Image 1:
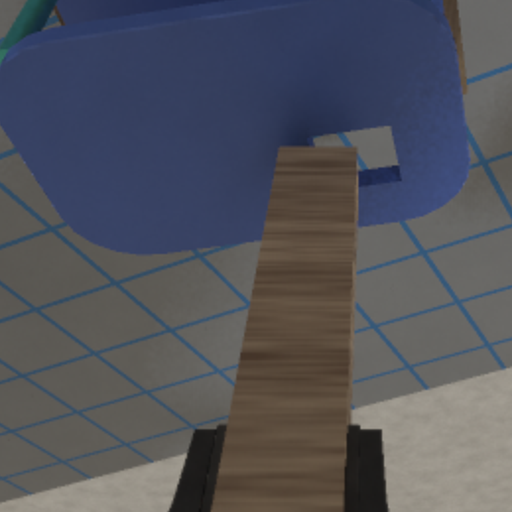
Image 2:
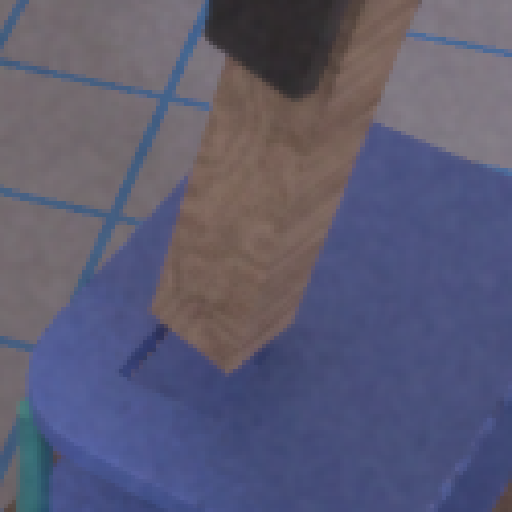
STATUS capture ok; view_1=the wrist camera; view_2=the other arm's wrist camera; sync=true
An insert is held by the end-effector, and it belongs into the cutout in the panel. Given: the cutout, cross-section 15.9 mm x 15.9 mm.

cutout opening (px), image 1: (355, 159)
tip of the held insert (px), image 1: (319, 175)
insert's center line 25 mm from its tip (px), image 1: (308, 282)
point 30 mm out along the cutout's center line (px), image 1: (359, 304)
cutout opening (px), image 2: (194, 361)
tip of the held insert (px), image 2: (220, 318)
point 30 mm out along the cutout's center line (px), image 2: (212, 200)
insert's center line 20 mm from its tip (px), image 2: (254, 221)
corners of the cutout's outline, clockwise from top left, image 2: (174, 305), (272, 350), (216, 421), (116, 372)
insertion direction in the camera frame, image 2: [-0.02, 0.67, 0.74]
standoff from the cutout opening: 2.5 mm
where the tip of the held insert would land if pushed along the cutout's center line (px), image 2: (219, 331)
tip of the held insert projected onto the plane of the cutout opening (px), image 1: (320, 165)
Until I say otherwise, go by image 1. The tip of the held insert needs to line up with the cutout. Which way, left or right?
right
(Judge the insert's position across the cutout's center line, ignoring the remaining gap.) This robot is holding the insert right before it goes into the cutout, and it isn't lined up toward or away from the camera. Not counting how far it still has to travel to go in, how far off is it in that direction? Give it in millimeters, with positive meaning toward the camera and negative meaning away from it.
-1.5 mm
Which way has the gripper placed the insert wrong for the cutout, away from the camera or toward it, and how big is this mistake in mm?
Away from the camera, 1.5 mm.
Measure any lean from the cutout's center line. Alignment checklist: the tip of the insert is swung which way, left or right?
right
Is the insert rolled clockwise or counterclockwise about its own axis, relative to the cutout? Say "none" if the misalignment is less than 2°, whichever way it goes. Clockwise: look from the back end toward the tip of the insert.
clockwise
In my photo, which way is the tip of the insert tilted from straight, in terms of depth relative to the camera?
Away from the camera
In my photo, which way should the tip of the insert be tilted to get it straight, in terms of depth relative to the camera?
Toward the camera
